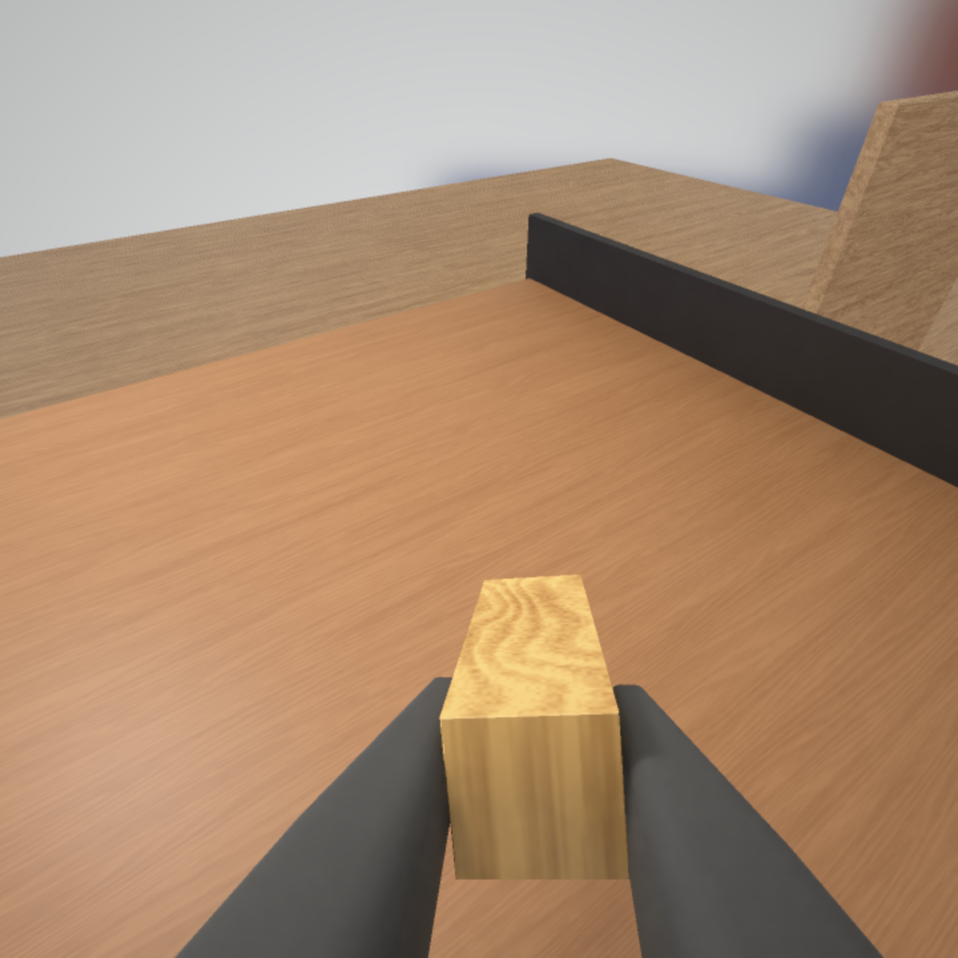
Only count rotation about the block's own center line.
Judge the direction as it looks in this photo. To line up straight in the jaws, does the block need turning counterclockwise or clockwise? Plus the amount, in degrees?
clockwise, 5°

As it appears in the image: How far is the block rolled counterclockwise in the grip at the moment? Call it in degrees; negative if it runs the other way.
5

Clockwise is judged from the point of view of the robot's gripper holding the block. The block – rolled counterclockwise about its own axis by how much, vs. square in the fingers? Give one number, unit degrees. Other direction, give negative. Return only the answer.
5

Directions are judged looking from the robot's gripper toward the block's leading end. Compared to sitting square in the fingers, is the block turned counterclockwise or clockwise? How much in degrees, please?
counterclockwise, 5°

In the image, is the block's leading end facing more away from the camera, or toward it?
away
